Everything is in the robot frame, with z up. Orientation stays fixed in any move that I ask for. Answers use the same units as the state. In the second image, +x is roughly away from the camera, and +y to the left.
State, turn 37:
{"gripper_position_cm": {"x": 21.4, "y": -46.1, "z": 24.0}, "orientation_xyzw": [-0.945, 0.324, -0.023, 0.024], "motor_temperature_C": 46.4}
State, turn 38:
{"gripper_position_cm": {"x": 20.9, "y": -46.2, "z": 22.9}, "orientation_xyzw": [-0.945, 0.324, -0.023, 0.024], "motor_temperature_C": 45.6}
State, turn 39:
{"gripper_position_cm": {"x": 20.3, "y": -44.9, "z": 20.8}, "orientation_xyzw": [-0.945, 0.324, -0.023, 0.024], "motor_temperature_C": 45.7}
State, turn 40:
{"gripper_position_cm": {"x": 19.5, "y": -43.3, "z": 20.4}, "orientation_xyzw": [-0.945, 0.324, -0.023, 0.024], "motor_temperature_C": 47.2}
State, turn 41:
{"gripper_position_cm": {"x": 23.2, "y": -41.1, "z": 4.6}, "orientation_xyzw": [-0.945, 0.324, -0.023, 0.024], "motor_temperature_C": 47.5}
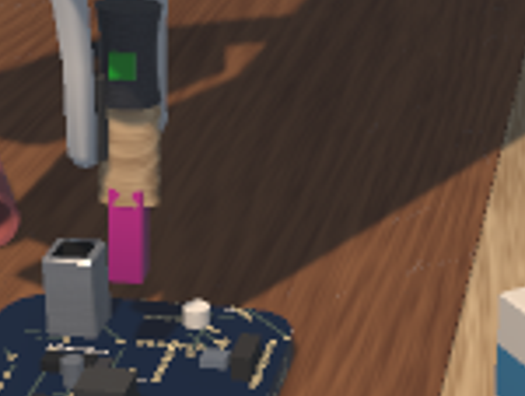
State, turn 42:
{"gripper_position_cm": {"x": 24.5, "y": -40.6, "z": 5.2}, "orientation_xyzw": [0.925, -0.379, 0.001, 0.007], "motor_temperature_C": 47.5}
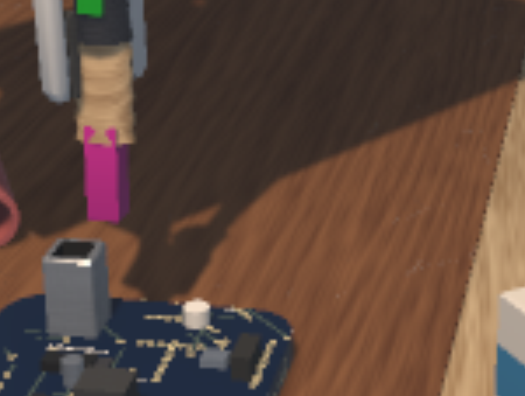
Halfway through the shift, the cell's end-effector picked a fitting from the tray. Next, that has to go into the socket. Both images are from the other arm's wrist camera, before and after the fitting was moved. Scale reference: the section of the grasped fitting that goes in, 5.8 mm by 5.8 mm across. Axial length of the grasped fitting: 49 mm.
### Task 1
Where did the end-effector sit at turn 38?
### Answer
{"x": 20.9, "y": -46.2, "z": 22.9}

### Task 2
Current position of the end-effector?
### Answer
{"x": 24.5, "y": -40.6, "z": 5.2}

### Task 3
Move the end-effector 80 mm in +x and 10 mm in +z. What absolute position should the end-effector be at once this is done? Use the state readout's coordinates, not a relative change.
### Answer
{"x": 32.5, "y": -40.6, "z": 6.2}
